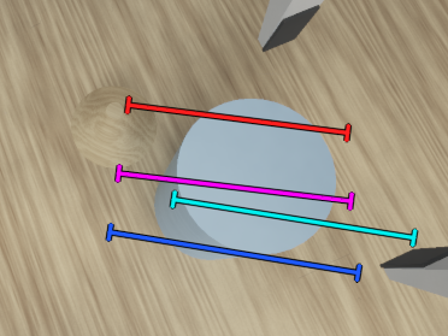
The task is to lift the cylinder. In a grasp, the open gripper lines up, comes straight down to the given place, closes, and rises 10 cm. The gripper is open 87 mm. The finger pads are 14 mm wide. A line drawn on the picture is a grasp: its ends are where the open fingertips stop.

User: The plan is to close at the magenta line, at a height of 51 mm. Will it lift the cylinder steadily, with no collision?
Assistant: Yes.
